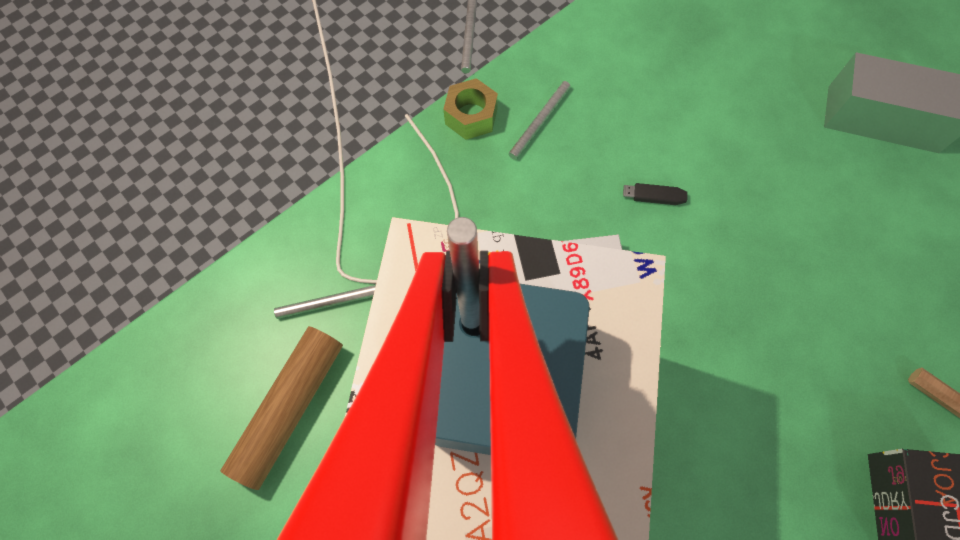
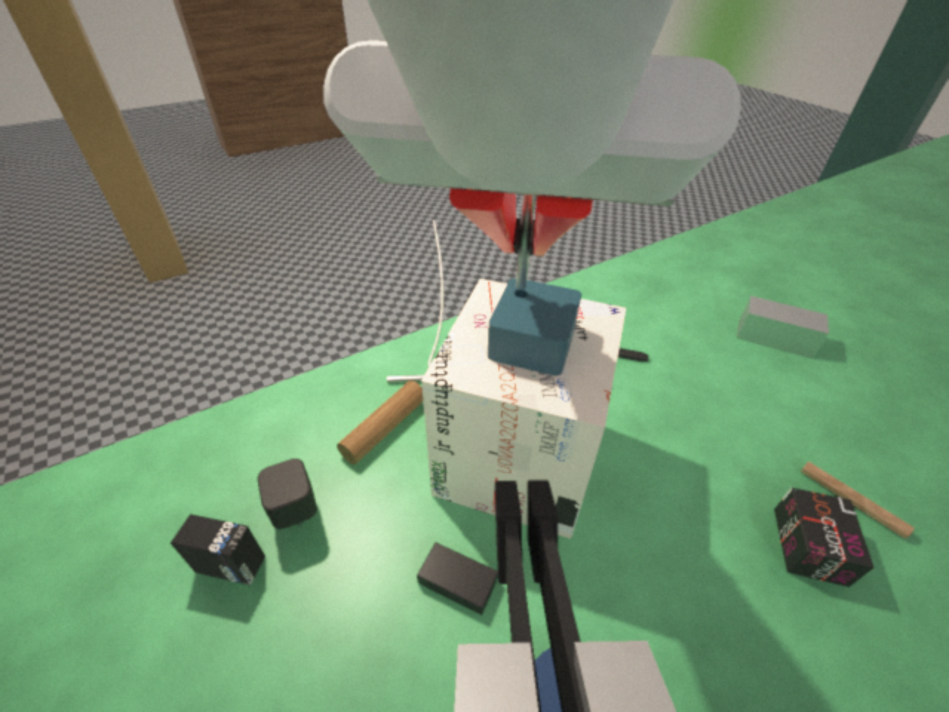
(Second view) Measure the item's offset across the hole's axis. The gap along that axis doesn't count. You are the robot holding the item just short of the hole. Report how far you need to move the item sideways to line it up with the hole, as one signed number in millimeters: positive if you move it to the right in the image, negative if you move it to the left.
+0.9 mm
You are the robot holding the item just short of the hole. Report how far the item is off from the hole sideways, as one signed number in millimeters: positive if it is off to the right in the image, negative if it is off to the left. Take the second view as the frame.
-0.9 mm
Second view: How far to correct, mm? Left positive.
-0.9 mm
